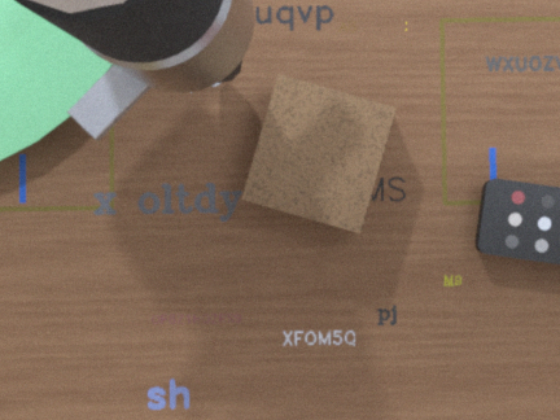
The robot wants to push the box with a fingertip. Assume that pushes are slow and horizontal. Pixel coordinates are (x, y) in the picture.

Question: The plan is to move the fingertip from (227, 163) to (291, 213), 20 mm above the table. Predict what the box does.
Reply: It slides, and turns counterclockwise by about 40° (seen from above).
